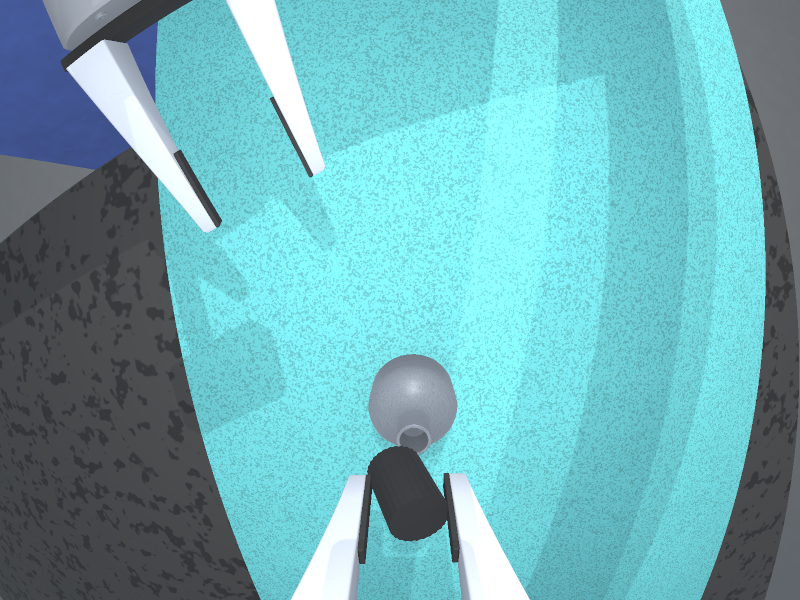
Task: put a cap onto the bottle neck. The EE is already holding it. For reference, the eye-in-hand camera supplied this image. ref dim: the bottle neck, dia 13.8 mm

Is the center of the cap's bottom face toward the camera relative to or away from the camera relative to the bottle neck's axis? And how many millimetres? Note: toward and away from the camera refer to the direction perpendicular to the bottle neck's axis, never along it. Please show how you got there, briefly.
Leading end at (394, 468), bottle neck at (413, 440)
Gap along the axis ≈ 14.8 mm
Pushed straight on, it lands at (395, 449)
Its miss has a component of 8.8 px away from the camera
Scale that way ≈ 2.2 px/mm
Offset = 8.8 / 2.2 = 4.0 mm
=> away, 4.0 mm
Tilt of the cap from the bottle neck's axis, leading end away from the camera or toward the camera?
toward
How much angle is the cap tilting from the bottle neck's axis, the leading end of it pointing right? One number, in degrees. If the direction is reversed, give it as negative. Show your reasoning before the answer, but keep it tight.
Leading end at (394, 468)
20 mm back along its center line: (411, 503)
If it were straight, that would be at (392, 498)
The difference has a component of 19.5 px right
At about 3.08 px/mm, that's 19.5 / 3.08 = 6.3 mm
Its rear end leans asin(6.3 / 20) = 18° that way, so its leading end points left
=> -18
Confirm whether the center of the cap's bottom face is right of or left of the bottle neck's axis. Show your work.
Leading end at (394, 468), bottle neck at (413, 440)
Gap along the axis ≈ 14.8 mm
Pushed straight on, it lands at (395, 449)
Its miss has a component of 18.5 px left
Scale that way ≈ 2.54 px/mm
Offset = 18.5 / 2.54 = 7.3 mm
=> left
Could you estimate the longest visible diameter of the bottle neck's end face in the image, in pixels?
35 px
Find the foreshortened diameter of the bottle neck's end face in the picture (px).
30 px
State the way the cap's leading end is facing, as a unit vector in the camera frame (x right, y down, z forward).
[-0.30, -0.27, 0.92]
